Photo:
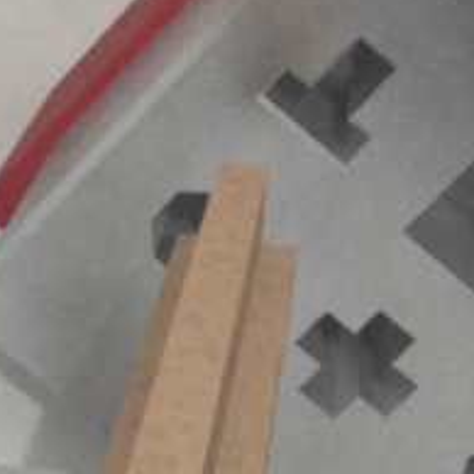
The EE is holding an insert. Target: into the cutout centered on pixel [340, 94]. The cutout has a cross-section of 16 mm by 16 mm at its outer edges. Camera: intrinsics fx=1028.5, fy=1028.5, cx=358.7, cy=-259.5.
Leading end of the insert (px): [241, 213]
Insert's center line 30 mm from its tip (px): [193, 407]
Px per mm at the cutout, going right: 7.1
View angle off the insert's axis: 35 deg
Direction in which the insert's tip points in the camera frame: [0.04, -0.17, 0.98]
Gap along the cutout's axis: 18.3 mm
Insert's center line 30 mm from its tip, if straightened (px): [196, 404]
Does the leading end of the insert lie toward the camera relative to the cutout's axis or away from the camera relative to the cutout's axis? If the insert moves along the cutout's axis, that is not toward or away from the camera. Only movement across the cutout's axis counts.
Away
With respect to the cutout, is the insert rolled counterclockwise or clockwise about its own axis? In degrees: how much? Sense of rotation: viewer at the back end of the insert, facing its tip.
Counterclockwise, 36 deg
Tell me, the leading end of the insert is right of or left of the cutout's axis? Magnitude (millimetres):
Left, 10.5 mm
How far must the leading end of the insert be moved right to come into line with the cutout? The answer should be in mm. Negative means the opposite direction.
10.5
